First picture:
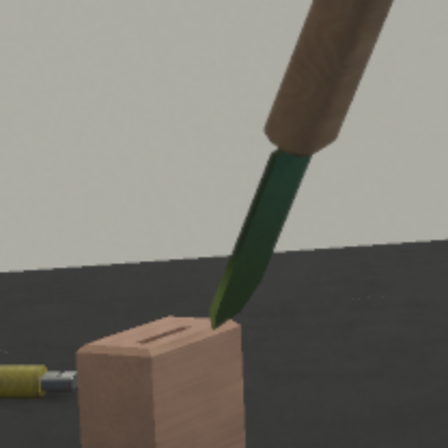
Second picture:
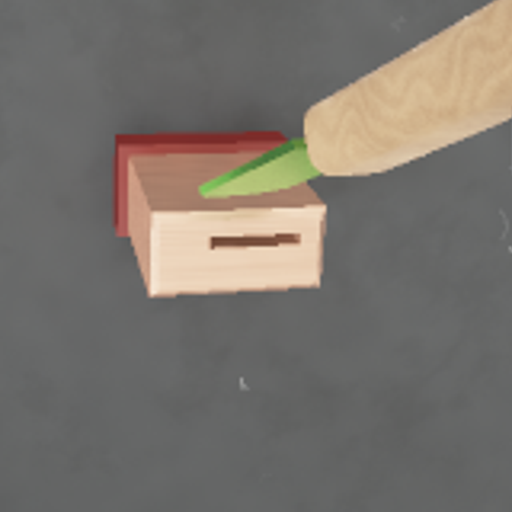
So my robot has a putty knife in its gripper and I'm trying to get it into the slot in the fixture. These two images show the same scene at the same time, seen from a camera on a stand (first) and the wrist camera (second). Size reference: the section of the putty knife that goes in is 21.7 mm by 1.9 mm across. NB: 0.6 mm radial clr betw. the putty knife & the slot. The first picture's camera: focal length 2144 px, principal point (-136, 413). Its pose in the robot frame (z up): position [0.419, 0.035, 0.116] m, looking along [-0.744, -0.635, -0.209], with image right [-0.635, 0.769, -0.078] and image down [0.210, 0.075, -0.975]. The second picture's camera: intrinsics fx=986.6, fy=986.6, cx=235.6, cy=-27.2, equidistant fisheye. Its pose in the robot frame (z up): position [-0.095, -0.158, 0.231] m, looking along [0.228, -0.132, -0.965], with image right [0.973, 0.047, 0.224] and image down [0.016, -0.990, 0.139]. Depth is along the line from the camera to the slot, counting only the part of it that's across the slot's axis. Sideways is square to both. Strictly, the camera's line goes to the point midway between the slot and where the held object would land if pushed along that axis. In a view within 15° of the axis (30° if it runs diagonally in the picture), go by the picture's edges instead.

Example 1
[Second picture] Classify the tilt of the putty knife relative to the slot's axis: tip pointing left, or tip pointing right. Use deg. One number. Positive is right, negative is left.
-25

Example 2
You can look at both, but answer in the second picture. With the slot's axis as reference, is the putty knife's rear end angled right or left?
Right

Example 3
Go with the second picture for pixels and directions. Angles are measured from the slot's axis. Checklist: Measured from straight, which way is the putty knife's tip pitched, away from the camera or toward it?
The tip is pitched 21° away from the camera.

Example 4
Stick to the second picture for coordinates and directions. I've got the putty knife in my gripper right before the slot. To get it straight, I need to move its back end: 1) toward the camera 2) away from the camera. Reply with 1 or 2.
2

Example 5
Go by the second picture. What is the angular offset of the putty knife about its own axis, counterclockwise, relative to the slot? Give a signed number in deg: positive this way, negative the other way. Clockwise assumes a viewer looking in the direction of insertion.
1

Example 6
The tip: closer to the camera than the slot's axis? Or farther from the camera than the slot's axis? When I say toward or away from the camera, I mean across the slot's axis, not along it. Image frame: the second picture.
Closer

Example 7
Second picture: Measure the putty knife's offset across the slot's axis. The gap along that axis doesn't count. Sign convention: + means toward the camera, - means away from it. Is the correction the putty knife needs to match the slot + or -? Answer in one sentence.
The correction is -.

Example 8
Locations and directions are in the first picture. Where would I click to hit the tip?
(225, 320)

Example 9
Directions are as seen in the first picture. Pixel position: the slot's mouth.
(163, 335)

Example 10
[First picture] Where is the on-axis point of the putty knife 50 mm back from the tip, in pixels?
(291, 156)

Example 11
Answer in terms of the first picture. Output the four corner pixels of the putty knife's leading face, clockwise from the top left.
(210, 328), (237, 310), (240, 312), (214, 330)

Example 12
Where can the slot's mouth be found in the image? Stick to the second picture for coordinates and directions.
(255, 241)

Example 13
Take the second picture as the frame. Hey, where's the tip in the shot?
(231, 193)

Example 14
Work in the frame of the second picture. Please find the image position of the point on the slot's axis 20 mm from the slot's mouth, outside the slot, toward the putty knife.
(276, 275)

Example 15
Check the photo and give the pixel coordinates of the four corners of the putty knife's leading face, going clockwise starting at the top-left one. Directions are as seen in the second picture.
(205, 193), (255, 189), (256, 193), (206, 197)

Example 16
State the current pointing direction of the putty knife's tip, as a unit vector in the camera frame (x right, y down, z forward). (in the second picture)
[-0.39, 0.37, 0.84]

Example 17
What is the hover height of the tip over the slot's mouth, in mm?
3.2 mm

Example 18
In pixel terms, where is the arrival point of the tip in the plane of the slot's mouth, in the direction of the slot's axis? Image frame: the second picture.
(228, 189)

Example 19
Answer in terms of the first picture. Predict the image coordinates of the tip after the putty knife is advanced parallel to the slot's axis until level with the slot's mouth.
(226, 332)
